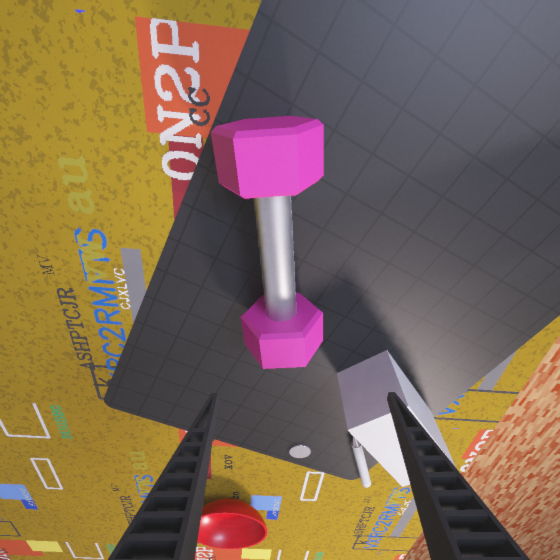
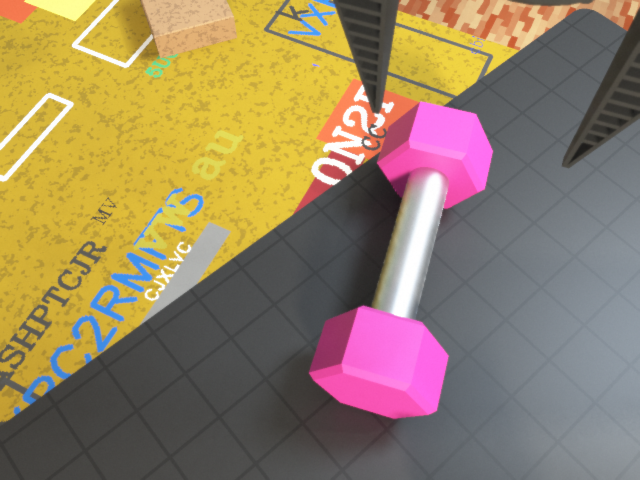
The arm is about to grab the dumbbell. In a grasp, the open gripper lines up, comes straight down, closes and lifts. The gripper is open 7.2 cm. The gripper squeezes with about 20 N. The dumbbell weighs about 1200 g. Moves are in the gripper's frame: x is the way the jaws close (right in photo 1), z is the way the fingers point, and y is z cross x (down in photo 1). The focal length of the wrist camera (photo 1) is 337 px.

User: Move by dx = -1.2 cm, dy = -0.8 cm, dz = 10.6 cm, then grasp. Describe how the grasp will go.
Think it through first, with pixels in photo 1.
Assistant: Open fingertips: [222, 260] and [328, 259]
Their height above the table: 3.7 cm
Way in: clear.
The fingers overlap it by 0.3 cm from their tips.
They meet a corner or a slope.
That's too steep for friction to hold.
Answer: It slips out of the fingers as they lift.

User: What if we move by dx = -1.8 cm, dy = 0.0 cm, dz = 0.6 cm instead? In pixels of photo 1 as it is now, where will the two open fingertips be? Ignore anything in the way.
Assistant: [179, 385] and [343, 384]

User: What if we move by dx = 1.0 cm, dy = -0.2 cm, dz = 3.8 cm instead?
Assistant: [248, 333] and [387, 332]
